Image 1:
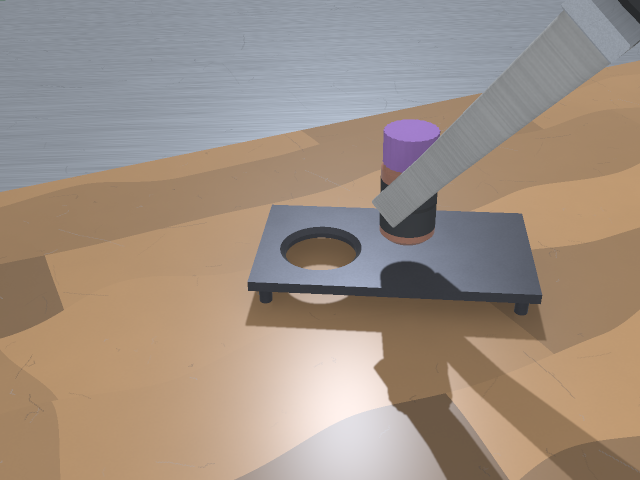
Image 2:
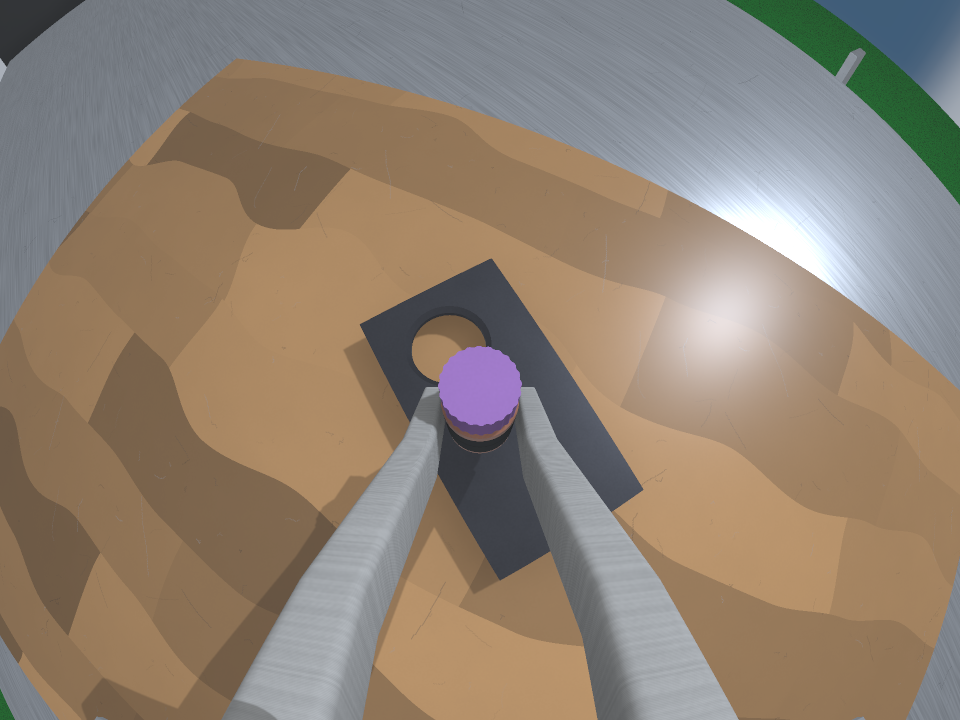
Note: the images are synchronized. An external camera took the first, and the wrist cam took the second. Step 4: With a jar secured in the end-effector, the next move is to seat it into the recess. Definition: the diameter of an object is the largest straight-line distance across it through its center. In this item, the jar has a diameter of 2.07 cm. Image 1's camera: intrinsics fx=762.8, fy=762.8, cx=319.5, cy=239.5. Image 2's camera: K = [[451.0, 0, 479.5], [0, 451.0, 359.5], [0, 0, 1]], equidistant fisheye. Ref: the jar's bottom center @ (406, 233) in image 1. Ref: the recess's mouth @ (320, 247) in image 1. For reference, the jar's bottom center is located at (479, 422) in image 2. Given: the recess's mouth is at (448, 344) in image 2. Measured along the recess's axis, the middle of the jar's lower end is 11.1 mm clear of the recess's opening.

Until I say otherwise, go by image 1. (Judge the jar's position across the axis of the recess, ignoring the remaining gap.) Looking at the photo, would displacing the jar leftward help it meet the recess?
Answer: Yes

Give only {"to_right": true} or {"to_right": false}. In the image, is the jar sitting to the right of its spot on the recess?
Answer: {"to_right": true}

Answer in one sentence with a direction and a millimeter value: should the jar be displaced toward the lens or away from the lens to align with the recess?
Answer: It should be displaced 7.0 mm away from the lens.

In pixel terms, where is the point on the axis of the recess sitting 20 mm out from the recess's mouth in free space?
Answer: (319, 203)

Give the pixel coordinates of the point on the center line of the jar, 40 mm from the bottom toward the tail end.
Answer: (411, 136)

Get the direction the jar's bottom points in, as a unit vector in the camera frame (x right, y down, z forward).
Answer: [0.02, 0.85, 0.52]

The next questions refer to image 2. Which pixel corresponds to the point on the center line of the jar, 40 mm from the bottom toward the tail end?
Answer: (479, 387)

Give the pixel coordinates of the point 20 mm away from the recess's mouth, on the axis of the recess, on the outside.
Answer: (444, 322)

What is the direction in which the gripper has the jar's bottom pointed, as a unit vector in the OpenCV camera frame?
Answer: [0.00, 0.34, 0.94]

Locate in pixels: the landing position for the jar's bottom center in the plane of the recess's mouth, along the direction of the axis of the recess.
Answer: (479, 429)

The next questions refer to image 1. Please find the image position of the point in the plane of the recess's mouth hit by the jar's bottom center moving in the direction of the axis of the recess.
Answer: (405, 258)
